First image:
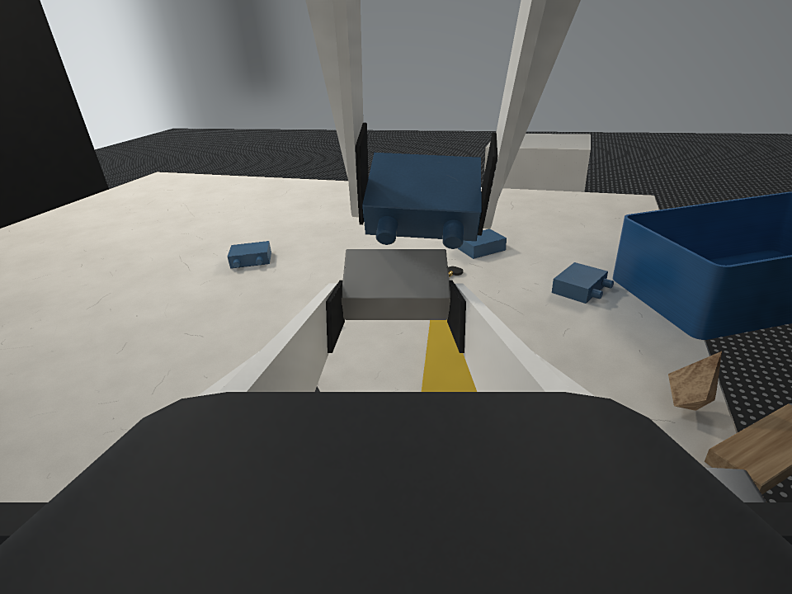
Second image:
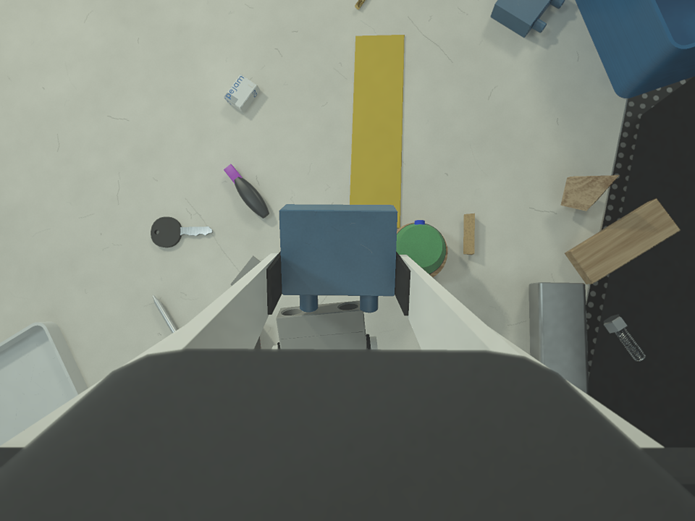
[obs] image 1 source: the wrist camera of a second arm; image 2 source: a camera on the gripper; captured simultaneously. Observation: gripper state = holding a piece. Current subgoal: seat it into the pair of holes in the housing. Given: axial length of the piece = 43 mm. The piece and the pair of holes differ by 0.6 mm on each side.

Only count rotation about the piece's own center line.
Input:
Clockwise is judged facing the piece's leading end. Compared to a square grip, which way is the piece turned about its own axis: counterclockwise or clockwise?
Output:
counterclockwise
